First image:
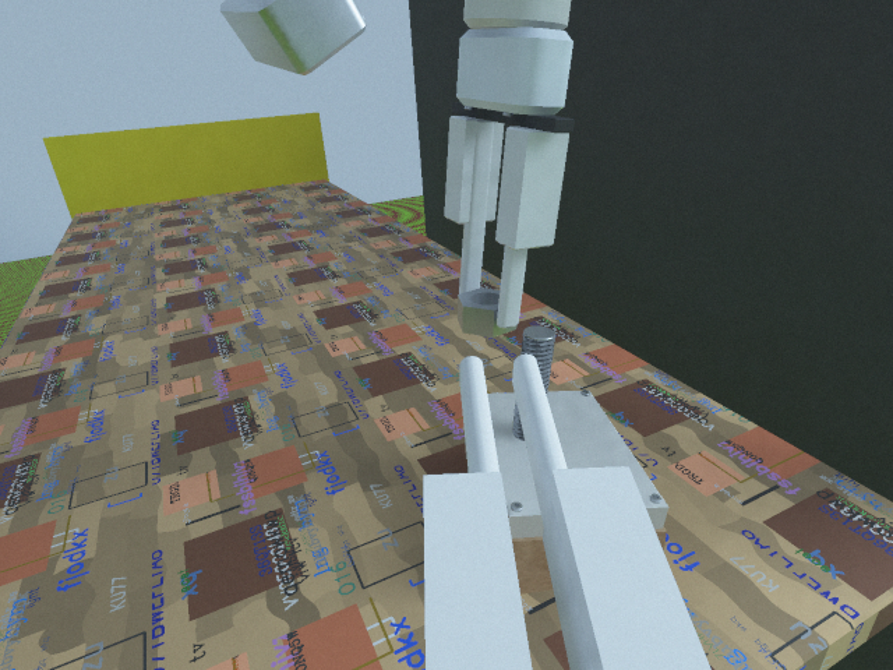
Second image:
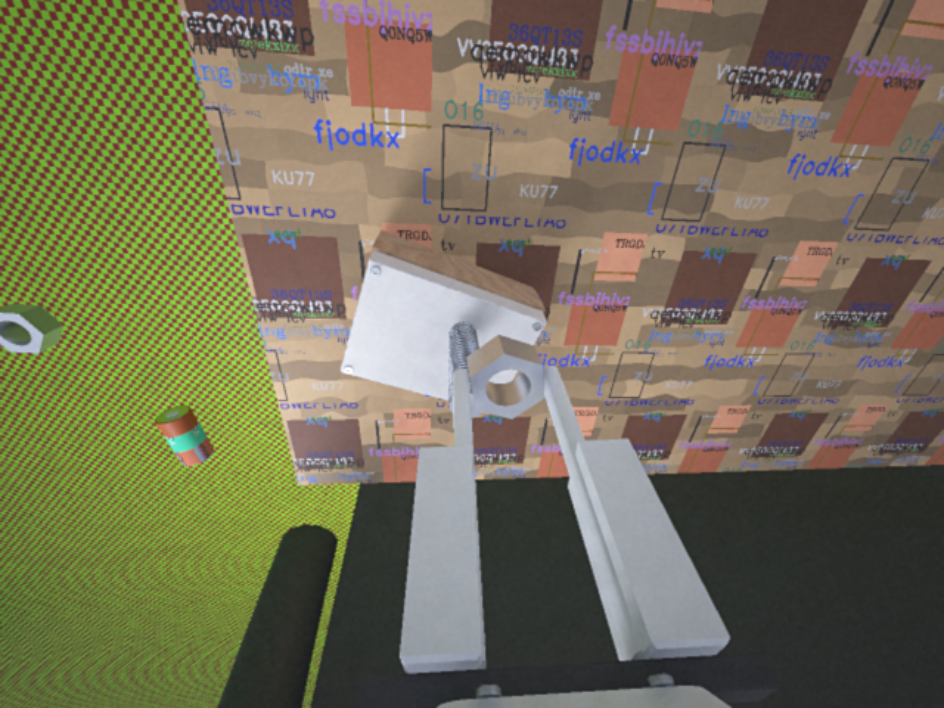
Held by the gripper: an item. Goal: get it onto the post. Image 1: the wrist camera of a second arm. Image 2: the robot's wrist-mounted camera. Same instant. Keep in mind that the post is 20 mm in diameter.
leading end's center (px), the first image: (486, 325)
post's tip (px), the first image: (539, 332)
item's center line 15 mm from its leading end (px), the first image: (487, 301)
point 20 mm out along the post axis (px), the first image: (543, 301)
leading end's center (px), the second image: (502, 366)
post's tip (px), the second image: (467, 406)
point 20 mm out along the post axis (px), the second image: (469, 434)
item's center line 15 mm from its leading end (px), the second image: (507, 385)
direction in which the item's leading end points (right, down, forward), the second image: [-0.09, -0.53, 0.84]
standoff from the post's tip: 2.8 mm
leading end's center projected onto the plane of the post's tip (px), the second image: (501, 363)
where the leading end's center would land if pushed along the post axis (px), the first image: (486, 329)
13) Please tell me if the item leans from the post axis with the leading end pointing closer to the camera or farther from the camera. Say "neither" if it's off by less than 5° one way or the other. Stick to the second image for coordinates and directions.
neither
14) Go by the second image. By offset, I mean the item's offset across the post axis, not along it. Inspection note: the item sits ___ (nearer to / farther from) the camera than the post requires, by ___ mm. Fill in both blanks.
Nearer to, 25.4 mm
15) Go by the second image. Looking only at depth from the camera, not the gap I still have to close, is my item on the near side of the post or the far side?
It's on the near side.
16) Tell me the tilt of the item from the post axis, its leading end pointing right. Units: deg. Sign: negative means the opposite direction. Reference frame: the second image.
-2
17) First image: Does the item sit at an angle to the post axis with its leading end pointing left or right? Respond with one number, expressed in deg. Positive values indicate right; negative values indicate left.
3
